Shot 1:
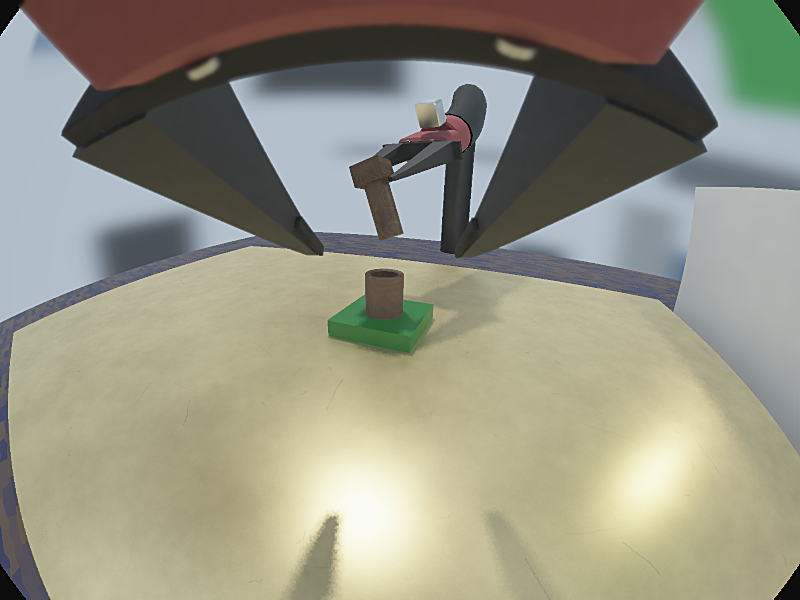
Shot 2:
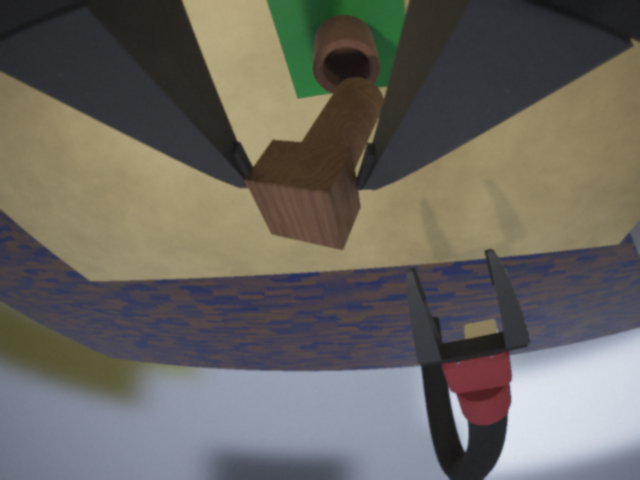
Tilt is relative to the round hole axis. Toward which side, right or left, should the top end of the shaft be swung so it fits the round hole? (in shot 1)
right

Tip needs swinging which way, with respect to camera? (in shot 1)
Away from the camera.

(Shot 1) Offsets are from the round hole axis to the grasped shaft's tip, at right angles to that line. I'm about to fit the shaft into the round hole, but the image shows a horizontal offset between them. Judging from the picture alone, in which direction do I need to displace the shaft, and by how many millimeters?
Left, 6.3 mm.

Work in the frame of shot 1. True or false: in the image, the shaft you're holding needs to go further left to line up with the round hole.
True
